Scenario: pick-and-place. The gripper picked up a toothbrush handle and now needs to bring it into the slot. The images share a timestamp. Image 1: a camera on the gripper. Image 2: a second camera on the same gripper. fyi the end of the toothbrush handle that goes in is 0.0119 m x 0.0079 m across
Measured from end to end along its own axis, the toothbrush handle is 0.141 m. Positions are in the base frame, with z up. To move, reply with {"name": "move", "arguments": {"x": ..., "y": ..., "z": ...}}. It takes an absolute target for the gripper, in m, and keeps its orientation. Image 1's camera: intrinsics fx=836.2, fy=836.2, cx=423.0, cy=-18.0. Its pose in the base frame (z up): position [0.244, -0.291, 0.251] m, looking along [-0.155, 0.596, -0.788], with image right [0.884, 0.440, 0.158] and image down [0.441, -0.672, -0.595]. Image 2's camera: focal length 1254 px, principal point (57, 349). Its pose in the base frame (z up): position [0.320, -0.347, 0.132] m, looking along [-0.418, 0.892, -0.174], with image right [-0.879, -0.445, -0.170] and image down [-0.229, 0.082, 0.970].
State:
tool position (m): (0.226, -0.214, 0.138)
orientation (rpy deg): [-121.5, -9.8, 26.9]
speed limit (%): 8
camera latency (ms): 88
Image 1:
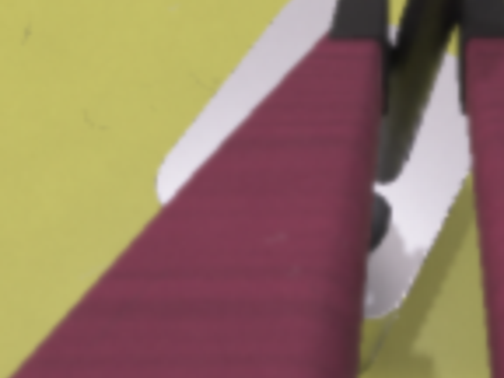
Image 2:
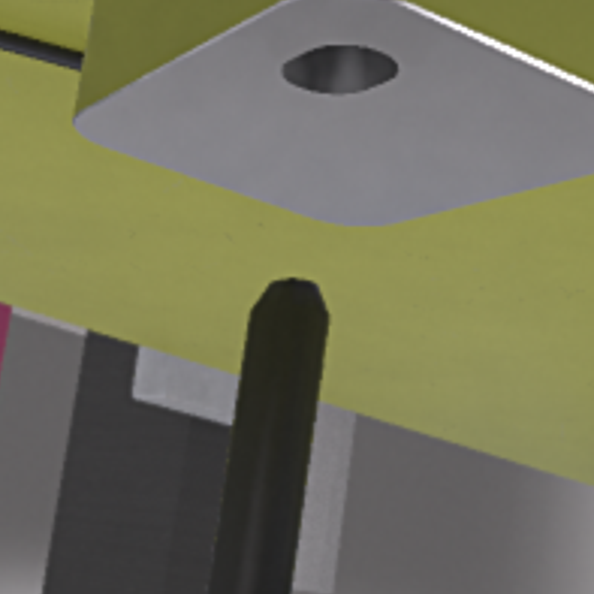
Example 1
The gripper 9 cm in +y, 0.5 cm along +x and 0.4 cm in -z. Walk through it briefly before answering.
Now at (0.226, -0.214, 0.138)
Move by (0.005, 0.090, -0.004)
x: 0.226 + 0.005 = 0.231
y: -0.214 + 0.090 = -0.124
z: 0.138 - 0.004 = 0.134
=> {"name": "move", "arguments": {"x": 0.231, "y": -0.124, "z": 0.134}}
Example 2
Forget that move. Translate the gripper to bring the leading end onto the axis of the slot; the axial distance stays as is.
{"name": "move", "arguments": {"x": 0.225, "y": -0.215, "z": 0.138}}
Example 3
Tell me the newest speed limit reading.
8%
